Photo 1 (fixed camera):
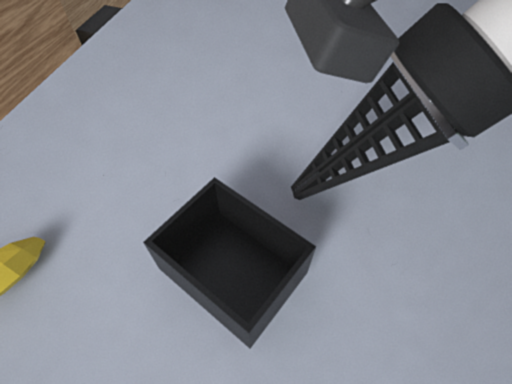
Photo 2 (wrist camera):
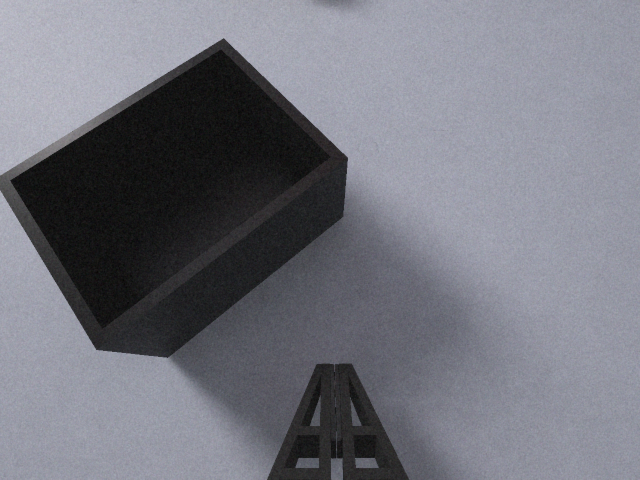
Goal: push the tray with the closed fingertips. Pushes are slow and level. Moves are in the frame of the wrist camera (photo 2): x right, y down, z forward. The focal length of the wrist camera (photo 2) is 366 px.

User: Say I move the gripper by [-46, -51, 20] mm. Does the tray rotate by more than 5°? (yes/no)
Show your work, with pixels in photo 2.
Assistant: The push goes from [334, 372] to [218, 229].
In photo 2, it goes mostly up.
The center of mass is at [199, 206]. Projected to the push's height, it's at [203, 211].
The push's line passes through the center of mass.
Pushing up, through the center of mass, slides it with almost no turn.
Answer: no
